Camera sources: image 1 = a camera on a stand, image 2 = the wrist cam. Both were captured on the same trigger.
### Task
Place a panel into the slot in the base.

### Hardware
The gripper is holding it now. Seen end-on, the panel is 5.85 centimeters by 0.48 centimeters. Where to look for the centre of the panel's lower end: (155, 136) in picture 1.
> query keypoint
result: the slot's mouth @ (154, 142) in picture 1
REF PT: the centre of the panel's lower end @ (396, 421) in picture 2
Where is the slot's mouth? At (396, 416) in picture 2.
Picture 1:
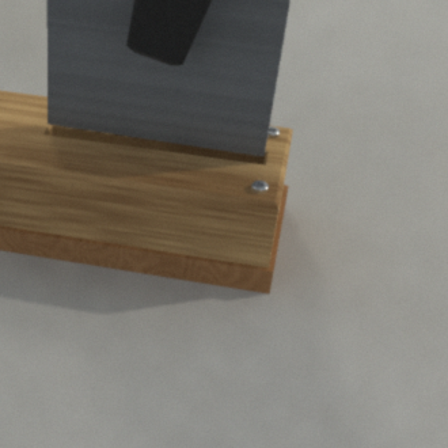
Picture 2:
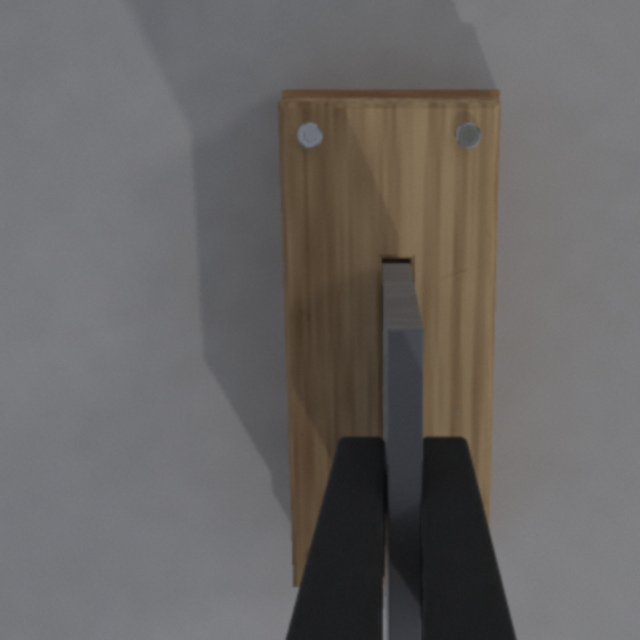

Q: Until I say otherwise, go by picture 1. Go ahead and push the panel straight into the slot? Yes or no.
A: Yes. It's lined up and straight, so guide it straight in.
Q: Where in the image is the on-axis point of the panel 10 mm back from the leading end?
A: (158, 102)
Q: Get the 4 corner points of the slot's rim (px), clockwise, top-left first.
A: (52, 123), (265, 152), (263, 163), (46, 133)
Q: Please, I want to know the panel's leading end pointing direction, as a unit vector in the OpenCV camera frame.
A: [-0.03, 0.76, 0.65]
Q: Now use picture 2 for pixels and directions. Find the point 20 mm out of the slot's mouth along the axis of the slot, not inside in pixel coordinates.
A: (394, 453)
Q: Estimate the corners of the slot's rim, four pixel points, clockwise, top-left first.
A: (381, 258), (410, 258), (409, 562), (382, 562)
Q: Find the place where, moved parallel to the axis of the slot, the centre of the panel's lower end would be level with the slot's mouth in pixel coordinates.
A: (396, 417)
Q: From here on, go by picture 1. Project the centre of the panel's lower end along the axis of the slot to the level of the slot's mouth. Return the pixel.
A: (155, 142)
